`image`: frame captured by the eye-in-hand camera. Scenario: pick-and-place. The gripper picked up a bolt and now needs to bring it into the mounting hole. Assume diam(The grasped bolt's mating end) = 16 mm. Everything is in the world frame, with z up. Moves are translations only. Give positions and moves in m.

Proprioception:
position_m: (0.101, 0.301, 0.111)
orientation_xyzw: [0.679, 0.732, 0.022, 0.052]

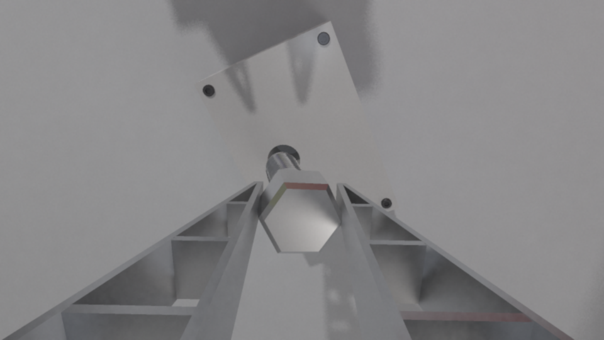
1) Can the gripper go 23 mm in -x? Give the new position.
(0.078, 0.301, 0.111)
